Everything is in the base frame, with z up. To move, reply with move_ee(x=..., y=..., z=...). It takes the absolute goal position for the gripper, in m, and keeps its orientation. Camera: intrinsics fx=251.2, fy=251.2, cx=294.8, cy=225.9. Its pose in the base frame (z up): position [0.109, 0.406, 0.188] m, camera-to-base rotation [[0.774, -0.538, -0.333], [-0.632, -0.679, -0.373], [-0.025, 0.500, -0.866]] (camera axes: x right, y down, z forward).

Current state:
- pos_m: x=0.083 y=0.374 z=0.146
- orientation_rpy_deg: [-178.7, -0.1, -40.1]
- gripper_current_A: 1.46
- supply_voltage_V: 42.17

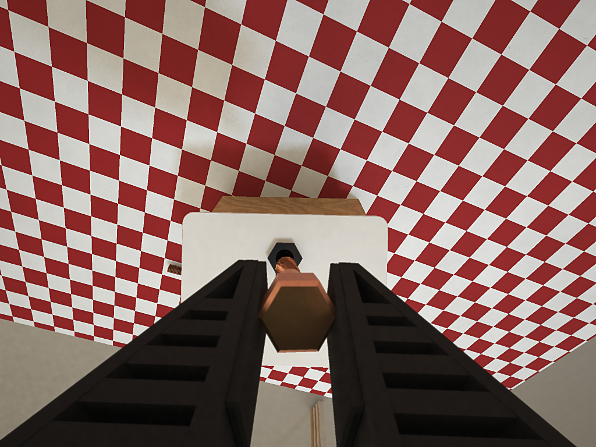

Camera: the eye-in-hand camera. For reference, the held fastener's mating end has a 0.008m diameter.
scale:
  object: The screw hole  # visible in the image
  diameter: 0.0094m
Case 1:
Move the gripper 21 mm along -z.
move_ee(x=0.083, y=0.374, z=0.125)
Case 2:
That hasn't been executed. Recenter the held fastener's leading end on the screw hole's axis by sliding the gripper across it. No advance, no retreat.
move_ee(x=0.081, y=0.375, z=0.147)
